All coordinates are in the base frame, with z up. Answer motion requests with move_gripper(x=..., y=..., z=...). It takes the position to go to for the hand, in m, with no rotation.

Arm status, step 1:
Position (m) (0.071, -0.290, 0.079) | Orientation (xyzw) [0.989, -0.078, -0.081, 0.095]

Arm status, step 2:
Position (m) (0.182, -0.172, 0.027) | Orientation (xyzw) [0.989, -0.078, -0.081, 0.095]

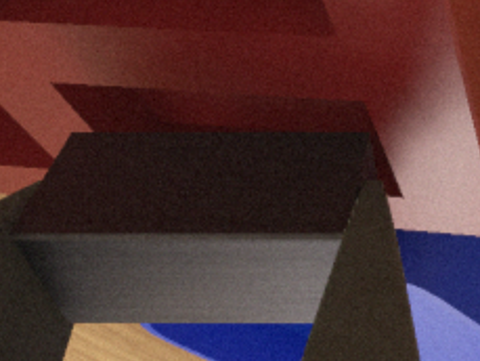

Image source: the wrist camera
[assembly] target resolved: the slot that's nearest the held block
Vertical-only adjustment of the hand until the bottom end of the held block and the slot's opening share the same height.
move_gripper(x=0.182, y=-0.172, z=0.022)

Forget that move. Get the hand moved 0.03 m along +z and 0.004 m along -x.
move_gripper(x=0.178, y=-0.172, z=0.057)

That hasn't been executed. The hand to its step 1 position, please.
move_gripper(x=0.071, y=-0.290, z=0.079)
